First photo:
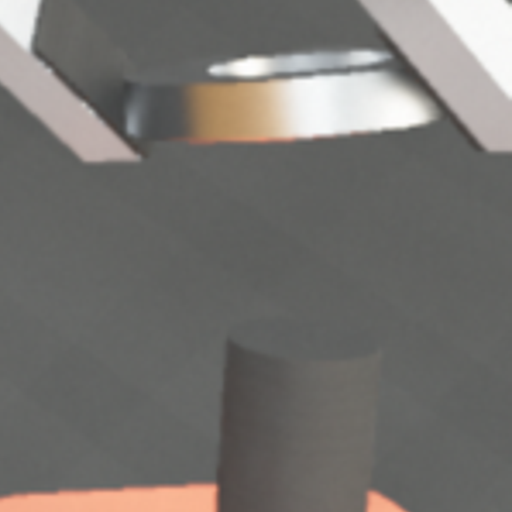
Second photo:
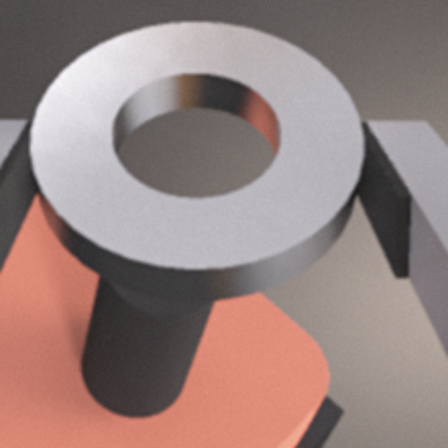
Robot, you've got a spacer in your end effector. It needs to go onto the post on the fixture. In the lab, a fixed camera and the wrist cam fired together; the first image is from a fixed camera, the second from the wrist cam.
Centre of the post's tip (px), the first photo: (303, 338)
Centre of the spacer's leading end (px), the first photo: (303, 118)
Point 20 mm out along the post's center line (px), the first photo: (313, 201)
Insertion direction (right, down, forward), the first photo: [-0.01, 0.97, 0.24]
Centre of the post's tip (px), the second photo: (164, 261)
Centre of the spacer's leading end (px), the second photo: (195, 167)
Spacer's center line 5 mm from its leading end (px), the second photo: (195, 144)
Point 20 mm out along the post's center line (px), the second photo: (184, 192)
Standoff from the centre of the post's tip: 32.6 mm
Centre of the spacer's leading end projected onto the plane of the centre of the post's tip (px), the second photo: (161, 285)
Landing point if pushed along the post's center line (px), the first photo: (286, 345)
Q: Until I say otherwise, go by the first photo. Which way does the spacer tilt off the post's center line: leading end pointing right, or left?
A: Right
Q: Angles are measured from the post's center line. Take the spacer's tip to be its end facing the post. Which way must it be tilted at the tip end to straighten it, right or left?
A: left
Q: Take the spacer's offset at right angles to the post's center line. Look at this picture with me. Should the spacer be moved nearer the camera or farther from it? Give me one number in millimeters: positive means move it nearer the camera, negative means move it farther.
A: -4.2 mm
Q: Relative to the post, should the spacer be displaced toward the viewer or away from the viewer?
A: Away from the viewer
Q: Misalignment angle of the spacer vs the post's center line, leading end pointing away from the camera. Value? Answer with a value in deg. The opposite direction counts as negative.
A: -6.4
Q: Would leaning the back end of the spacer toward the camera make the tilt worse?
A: No
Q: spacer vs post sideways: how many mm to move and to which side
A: 2.2 mm, right
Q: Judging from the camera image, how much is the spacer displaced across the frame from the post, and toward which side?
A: 2.2 mm toward the left
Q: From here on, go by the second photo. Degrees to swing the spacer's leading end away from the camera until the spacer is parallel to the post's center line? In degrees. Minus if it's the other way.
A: +0.3
